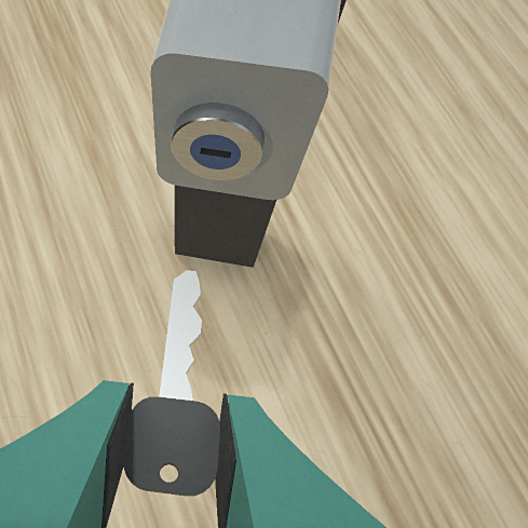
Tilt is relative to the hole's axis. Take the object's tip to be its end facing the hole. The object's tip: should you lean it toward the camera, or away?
toward

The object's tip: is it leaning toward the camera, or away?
away

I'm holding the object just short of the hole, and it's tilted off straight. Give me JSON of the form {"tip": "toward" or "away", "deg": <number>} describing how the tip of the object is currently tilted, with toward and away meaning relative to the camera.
{"tip": "away", "deg": 7}

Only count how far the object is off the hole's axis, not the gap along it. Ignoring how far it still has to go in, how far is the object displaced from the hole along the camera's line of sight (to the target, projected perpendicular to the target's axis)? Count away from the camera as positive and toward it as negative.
+1 mm

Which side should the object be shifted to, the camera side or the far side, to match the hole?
The camera side, 1 mm.

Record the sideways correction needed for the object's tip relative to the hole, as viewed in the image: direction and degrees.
Right, 5°
